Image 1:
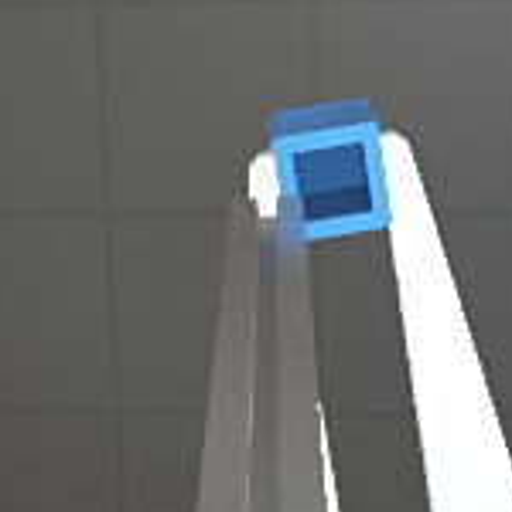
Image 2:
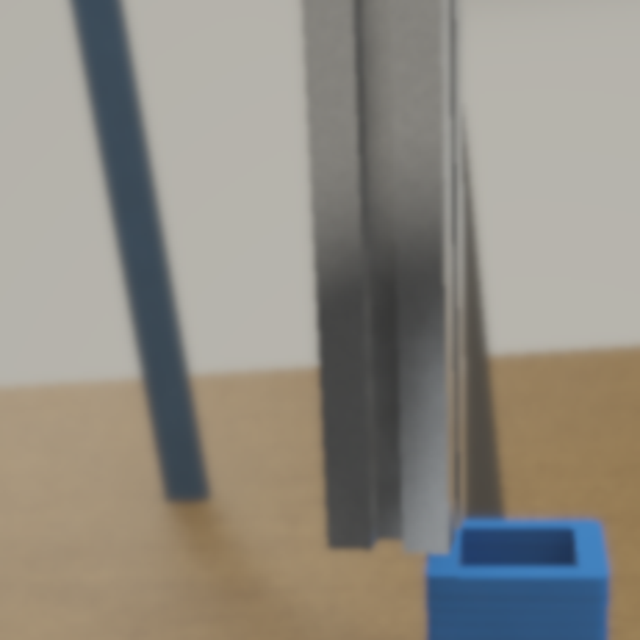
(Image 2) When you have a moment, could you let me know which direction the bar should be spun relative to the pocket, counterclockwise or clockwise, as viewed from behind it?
Counterclockwise
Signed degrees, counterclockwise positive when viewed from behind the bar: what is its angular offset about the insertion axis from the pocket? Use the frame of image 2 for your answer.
-6
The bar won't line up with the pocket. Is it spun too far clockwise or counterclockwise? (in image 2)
It's spun 6° too far clockwise.
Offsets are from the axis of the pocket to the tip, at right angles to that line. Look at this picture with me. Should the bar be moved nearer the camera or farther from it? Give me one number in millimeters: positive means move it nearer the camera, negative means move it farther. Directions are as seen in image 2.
-4.4 mm
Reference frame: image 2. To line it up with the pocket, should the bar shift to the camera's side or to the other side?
the other side
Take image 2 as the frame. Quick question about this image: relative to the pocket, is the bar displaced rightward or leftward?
It's displaced leftward.
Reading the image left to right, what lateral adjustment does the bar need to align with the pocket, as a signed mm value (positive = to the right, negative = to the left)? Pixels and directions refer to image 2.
+10.2 mm
